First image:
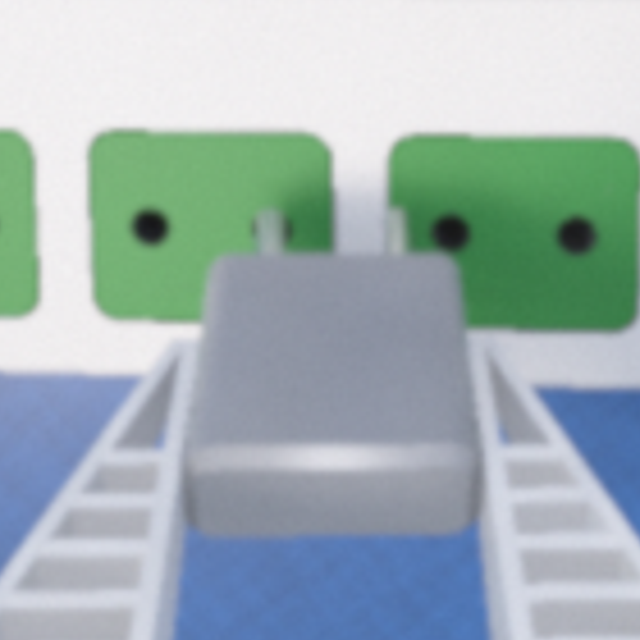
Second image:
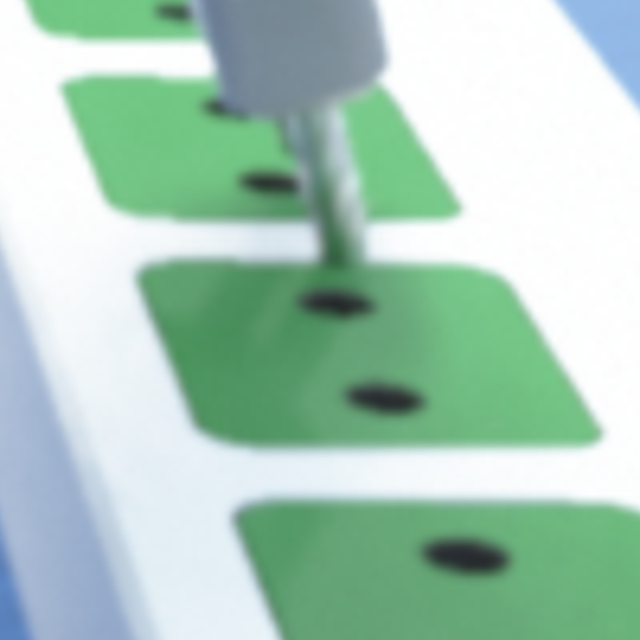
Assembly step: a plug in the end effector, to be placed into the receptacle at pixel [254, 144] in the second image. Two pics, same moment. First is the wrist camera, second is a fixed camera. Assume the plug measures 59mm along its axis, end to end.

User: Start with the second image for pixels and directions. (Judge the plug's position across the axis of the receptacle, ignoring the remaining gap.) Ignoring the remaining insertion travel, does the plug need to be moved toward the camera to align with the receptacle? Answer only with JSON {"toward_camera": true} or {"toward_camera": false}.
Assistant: {"toward_camera": false}
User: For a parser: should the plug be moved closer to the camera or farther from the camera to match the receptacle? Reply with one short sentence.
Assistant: It should be moved farther from the camera.
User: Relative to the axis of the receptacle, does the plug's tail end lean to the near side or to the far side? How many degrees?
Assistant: near side, 10.9 degrees
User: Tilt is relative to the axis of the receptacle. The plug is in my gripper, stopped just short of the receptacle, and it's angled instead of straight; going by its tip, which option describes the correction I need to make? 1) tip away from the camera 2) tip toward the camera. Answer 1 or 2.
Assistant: 2
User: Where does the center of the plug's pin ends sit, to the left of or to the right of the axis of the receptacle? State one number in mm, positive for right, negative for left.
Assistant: 6.5
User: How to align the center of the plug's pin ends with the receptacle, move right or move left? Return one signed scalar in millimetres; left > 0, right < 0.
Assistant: 6.5
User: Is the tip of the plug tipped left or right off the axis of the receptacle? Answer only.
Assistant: right
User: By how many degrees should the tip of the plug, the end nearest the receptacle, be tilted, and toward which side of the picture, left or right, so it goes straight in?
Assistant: 15.6° to the left
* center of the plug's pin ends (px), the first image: (334, 218)
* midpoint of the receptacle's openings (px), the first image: (210, 228)
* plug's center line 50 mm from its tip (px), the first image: (333, 448)
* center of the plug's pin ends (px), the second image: (326, 202)
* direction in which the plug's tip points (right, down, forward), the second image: [0.27, 0.84, 0.47]
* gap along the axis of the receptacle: 2.0 mm
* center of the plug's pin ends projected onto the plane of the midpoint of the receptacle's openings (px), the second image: (324, 224)
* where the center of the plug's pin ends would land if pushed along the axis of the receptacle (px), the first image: (335, 215)
